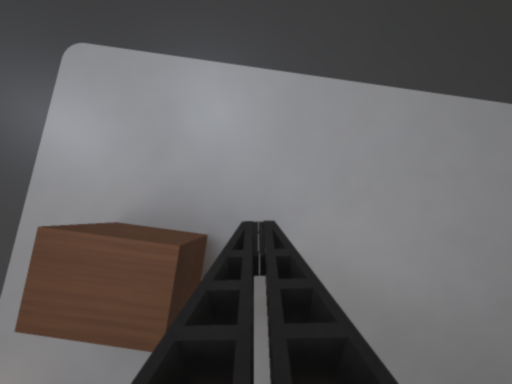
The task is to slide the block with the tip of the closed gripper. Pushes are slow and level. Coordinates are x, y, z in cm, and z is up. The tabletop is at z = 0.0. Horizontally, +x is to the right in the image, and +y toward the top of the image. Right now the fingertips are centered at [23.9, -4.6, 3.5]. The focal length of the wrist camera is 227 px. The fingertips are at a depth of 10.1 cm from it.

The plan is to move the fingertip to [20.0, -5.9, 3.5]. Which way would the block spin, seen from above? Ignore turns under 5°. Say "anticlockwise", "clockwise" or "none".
none

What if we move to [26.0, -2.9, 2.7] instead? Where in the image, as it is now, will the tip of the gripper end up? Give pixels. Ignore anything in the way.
[300, 194]

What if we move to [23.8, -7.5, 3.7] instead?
[256, 300]

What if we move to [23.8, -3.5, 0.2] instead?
[256, 208]

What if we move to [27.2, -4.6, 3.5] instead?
[332, 231]

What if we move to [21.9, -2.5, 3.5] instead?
[213, 185]

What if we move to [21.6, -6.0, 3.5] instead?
[206, 264]

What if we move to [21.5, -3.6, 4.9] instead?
[196, 206]

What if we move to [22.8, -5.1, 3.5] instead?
[232, 243]
